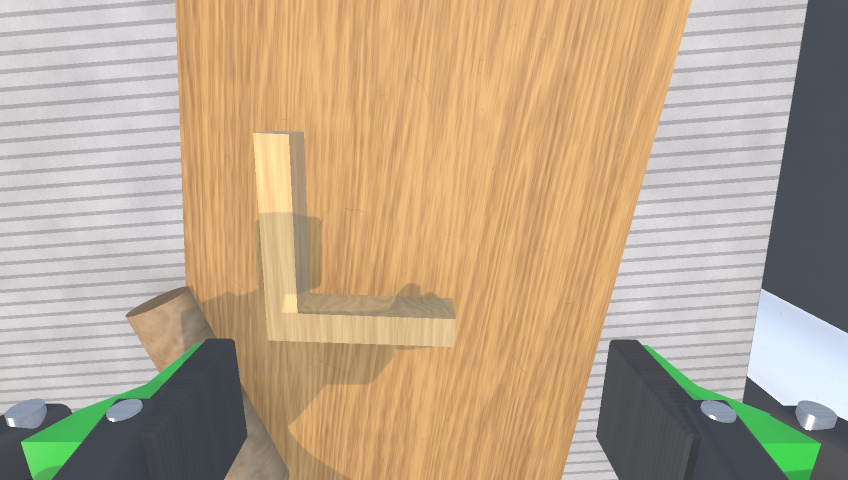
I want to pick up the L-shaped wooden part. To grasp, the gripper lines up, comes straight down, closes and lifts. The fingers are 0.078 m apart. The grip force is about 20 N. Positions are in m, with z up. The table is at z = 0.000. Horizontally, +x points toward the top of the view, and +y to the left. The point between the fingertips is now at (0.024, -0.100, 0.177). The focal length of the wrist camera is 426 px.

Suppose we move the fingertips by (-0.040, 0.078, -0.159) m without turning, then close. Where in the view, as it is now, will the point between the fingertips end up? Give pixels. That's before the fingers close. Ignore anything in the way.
(293, 281)

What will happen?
It's held firmly, and lifts cleanly.

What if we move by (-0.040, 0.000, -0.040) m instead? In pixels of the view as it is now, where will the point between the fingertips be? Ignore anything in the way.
(422, 416)

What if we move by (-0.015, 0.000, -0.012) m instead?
(422, 412)
